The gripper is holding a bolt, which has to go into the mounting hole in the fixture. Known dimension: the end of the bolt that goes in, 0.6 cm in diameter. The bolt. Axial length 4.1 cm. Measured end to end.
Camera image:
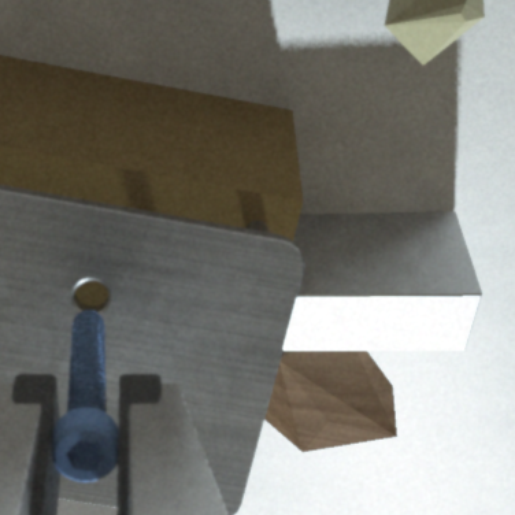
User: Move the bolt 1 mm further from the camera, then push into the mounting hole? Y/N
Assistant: No. That move goes the wrong way. Swing the bolt's back end 2.8 degrees to the left and 2.4 degrees nearer to the camera, pivoting on its tip. Move the bolt 1 mm nearer to the camera. Then slide it straight in.

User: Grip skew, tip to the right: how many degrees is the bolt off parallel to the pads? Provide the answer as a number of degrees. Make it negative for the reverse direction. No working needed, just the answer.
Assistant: -2.4

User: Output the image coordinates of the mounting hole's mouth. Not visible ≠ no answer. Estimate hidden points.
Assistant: [91, 297]

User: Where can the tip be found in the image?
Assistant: [88, 323]

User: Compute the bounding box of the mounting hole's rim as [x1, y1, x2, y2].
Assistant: [73, 280, 109, 313]

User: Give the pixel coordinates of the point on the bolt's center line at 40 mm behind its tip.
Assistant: [85, 451]

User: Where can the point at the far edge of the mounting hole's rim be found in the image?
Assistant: [89, 313]

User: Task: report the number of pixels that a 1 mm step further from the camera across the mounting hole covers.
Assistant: 4.8

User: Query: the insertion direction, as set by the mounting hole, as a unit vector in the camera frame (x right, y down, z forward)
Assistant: [0.00, -0.32, 0.95]

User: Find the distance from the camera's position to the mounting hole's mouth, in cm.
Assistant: 15.4 cm

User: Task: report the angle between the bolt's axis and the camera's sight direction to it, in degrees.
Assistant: 25.6 degrees

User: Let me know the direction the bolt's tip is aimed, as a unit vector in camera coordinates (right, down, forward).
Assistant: [-0.04, -0.36, 0.93]

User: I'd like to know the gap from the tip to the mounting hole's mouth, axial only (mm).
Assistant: 10 mm

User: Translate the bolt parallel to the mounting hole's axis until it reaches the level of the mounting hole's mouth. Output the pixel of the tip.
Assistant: [91, 303]

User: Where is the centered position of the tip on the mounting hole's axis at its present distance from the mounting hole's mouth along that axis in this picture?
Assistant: [88, 317]
